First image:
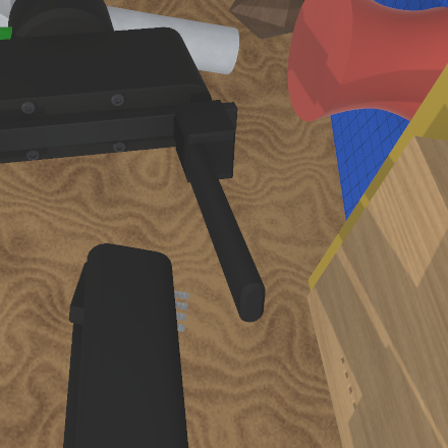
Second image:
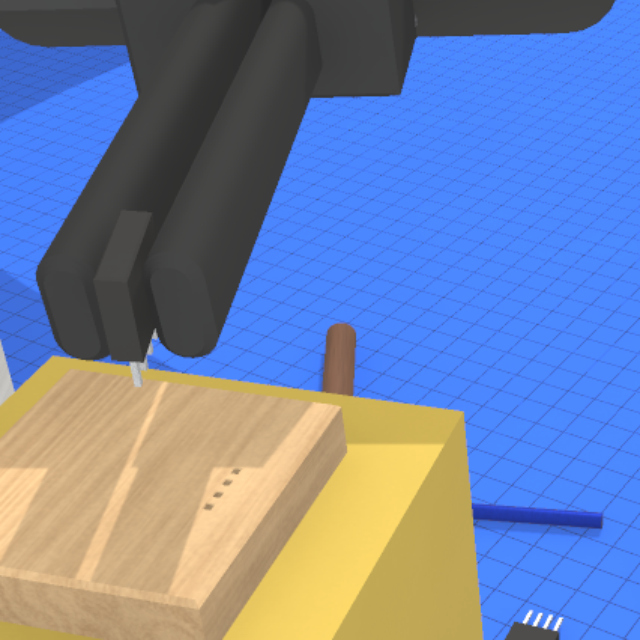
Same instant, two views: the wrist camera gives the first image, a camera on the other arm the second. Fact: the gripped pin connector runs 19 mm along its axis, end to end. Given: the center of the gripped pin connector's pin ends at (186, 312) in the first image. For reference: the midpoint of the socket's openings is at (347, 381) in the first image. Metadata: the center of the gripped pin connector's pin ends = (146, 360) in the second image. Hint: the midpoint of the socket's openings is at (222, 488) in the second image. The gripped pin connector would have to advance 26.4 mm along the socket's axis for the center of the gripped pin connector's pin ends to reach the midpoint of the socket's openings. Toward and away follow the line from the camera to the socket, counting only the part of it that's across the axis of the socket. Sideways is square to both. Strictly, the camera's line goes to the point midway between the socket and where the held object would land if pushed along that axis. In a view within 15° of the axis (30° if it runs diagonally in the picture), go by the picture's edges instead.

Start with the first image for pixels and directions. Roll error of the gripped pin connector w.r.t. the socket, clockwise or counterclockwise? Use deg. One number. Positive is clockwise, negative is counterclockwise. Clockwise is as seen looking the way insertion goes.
-14
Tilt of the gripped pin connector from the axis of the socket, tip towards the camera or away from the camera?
towards
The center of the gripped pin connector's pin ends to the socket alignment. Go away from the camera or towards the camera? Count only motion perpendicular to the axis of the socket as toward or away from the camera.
towards
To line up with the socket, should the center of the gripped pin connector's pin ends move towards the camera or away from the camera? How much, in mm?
towards, 4.4 mm
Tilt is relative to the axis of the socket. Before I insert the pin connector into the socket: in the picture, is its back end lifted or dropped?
Lifted
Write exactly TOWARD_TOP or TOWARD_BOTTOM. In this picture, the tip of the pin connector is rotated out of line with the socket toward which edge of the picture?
TOWARD_BOTTOM
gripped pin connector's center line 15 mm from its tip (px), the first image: (98, 294)
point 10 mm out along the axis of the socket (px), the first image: (289, 376)
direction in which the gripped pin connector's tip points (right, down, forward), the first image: [0.98, 0.16, -0.11]
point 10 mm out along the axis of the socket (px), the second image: (210, 426)
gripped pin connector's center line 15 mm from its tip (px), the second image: (128, 268)
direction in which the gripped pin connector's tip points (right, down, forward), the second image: [-0.10, 0.71, 0.69]
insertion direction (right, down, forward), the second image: [0.01, 0.86, 0.51]
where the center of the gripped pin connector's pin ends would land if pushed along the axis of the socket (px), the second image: (184, 533)
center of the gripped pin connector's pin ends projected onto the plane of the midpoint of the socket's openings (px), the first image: (335, 327)
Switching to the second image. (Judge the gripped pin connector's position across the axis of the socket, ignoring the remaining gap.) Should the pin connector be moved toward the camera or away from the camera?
away from the camera
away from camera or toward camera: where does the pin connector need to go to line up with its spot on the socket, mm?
away from camera, 7.5 mm
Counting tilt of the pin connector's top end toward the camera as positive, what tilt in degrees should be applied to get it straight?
-15°
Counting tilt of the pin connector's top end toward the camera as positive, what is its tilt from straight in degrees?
15°
